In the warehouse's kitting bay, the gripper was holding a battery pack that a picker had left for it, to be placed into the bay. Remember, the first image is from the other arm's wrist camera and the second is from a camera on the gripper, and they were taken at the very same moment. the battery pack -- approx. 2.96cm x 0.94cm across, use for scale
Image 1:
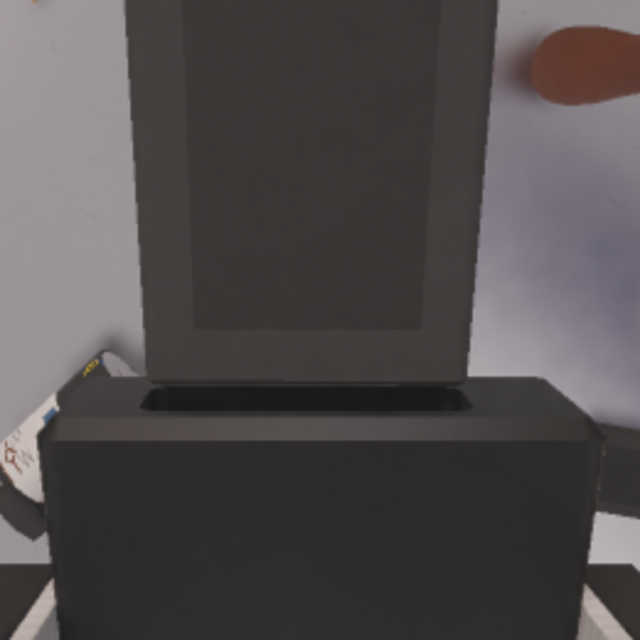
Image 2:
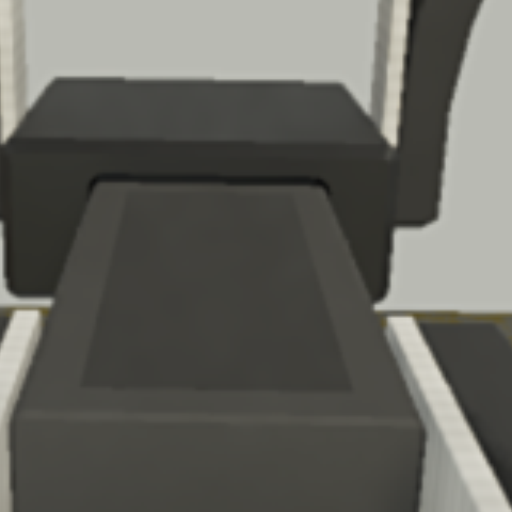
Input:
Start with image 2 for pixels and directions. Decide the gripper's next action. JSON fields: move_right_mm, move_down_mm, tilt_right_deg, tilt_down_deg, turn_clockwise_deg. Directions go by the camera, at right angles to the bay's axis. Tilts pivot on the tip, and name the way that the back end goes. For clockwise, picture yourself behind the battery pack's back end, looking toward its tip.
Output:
{"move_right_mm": 0.0, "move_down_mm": 0.1, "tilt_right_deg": 0, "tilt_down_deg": 0, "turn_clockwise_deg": 0}
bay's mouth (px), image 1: (305, 398)
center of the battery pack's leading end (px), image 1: (306, 376)
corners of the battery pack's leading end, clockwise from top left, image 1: (161, 367), (449, 368), (462, 386), (150, 384)
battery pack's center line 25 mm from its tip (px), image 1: (309, 75)
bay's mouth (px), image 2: (208, 217)
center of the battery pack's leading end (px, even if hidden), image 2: (208, 220)
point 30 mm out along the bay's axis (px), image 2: (211, 285)
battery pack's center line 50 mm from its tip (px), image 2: (212, 354)
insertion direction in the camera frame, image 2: [0.01, -0.37, 0.93]
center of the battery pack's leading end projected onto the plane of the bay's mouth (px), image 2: (208, 216)
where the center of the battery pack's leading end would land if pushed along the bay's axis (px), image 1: (305, 398)
